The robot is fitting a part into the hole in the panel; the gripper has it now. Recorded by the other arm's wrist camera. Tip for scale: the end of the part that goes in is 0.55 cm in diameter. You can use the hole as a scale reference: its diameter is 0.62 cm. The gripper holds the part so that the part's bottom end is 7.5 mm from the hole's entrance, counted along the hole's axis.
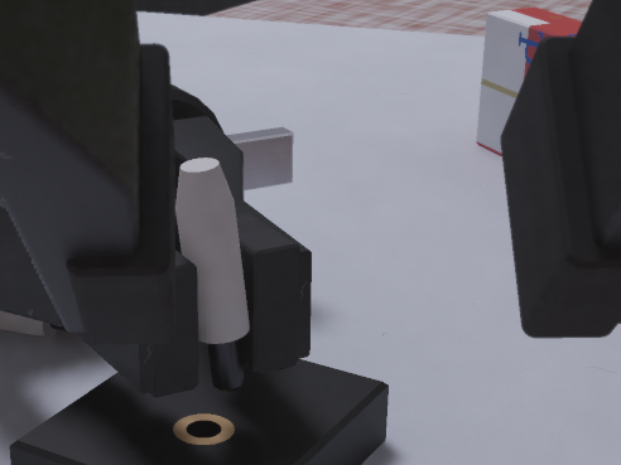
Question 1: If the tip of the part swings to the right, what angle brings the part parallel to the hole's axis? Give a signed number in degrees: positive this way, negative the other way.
-6.8
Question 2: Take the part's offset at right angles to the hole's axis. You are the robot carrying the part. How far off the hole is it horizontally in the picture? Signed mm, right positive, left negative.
+4.3 mm
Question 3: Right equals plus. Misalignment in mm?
4.3 mm
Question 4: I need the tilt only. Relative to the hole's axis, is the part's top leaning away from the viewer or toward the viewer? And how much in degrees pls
1.8° toward
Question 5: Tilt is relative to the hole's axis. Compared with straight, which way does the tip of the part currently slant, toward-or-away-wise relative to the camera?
Away from the camera
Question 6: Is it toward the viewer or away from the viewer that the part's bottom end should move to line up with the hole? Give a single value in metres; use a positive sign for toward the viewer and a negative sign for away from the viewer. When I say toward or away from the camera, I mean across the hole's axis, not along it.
0.0020
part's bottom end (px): [228, 385]
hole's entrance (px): [203, 429]
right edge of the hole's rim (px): [221, 429]
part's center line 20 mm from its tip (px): [215, 282]
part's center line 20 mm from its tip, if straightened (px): [229, 280]
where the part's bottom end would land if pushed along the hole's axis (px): [228, 423]
